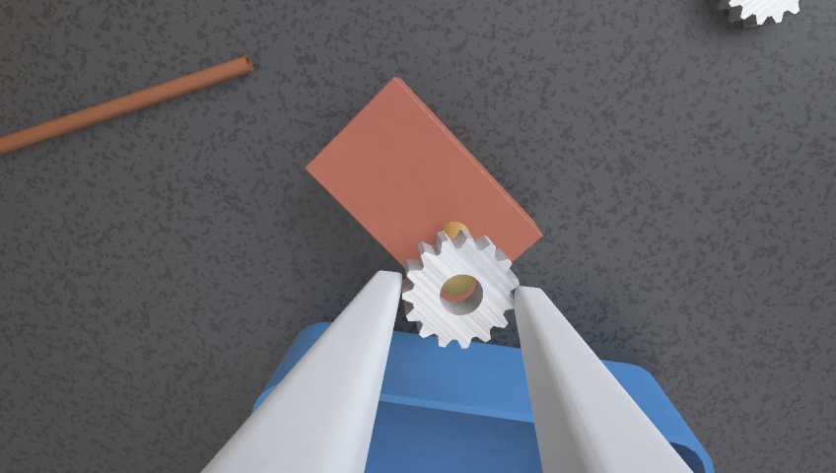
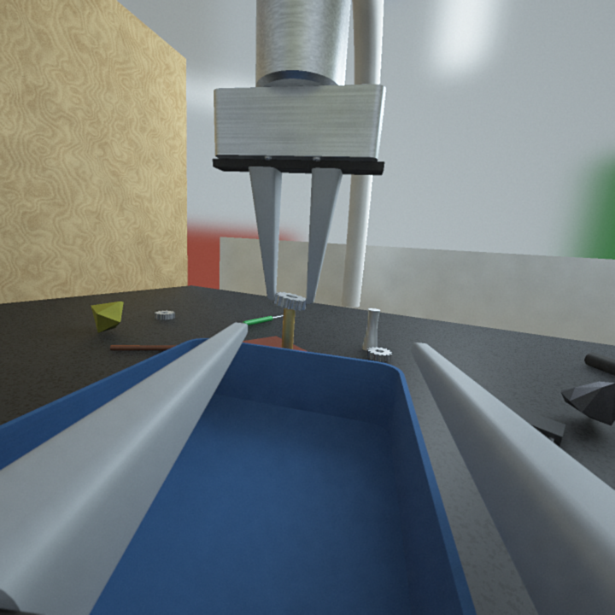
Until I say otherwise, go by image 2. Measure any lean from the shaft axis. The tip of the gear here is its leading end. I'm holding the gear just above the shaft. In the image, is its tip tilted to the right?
No
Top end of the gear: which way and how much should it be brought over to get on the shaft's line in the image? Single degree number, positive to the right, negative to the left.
-9°
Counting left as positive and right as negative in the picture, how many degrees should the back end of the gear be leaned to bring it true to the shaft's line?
9°
